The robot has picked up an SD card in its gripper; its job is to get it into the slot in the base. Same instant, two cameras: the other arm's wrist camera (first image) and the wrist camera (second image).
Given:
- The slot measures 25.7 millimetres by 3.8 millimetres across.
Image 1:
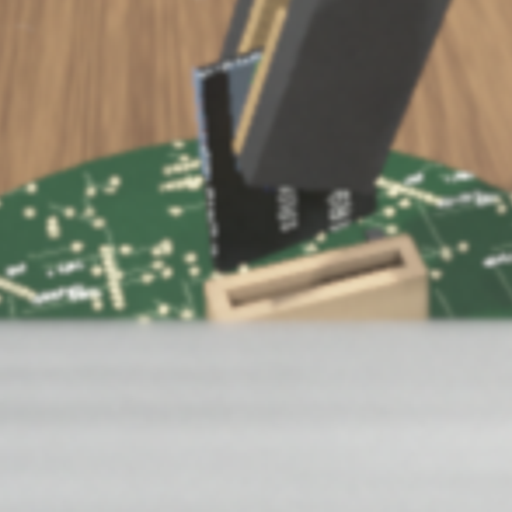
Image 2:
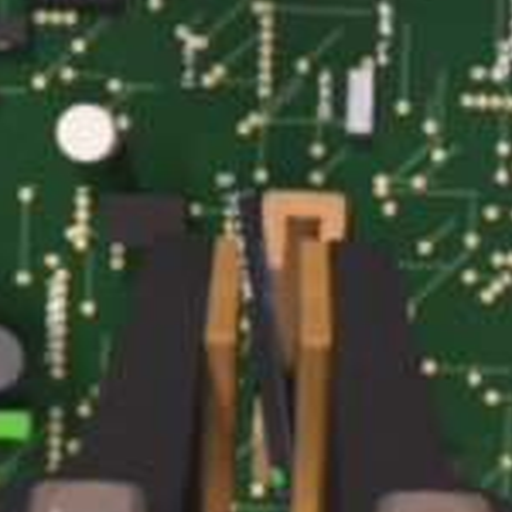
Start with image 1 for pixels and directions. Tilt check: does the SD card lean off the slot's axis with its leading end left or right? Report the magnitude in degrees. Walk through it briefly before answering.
Leading end at [297, 240]
10 mm back along its center line: [293, 182]
If it were straight, that would be at [295, 182]
The difference has a component of 1.4 px left
At about 7.64 px/mm, that's 1.4 / 7.64 = 0.2 mm
Its back end leans asin(0.2 / 10) = 1° that way, so its leading end points right
Answer: right, 1°
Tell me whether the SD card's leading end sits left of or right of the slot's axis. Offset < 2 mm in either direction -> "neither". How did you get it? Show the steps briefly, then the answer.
Leading end at [297, 240], slot at [316, 277]
Gap along the axis ≈ 11.0 mm
Pushed straight in, it lands at [299, 300]
Its miss has a component of 17.8 px left
Scale that way ≈ 7.19 px/mm
Offset = 17.8 / 7.19 = 2.5 mm
Answer: left
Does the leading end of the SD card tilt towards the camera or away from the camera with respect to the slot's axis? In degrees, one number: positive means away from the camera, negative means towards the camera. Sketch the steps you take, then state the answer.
If it were straight, the SD card would be seen about 47° from end-on
It's seen about 48° from end-on
Its back end leans 48 - 47 = 1° away from the camera, so its leading end points towards the camera
Answer: -1
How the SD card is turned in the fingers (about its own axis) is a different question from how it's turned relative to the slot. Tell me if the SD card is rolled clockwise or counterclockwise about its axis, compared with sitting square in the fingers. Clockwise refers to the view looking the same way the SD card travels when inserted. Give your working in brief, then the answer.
Across its leading end, its midline runs from [215, 272] to [375, 209]
Square in the fingers, that would run from [210, 262] to [381, 219]
So it's rolled about 10° counterclockwise
Answer: counterclockwise
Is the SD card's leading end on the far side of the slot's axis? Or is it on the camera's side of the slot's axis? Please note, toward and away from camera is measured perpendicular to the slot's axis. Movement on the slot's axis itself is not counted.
camera's side
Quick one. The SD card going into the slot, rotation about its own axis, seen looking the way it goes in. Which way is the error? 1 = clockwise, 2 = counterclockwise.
2
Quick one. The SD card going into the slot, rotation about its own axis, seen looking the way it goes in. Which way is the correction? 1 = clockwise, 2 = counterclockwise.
1
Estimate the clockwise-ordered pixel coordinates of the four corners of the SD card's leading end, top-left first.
[212, 267], [371, 205], [378, 214], [218, 277]
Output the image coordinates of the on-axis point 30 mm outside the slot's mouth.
[311, 106]
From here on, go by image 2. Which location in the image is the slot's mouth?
[298, 339]
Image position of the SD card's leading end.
[265, 314]
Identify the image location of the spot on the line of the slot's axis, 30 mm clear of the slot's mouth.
[299, 375]
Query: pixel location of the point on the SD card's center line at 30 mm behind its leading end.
[263, 341]
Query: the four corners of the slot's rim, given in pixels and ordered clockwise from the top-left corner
[285, 215], [322, 216], [311, 463], [275, 462]
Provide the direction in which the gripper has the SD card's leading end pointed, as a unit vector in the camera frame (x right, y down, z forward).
[-0.05, -0.03, 1.00]
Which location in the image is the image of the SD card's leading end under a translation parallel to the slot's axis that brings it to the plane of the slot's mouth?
[266, 304]
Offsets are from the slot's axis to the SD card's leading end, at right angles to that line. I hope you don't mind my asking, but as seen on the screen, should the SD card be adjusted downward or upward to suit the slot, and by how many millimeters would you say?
Downward, 3.6 mm
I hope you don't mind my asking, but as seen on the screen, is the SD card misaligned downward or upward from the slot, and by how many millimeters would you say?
Upward, 3.6 mm
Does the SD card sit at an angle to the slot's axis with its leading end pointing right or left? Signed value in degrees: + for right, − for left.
-1
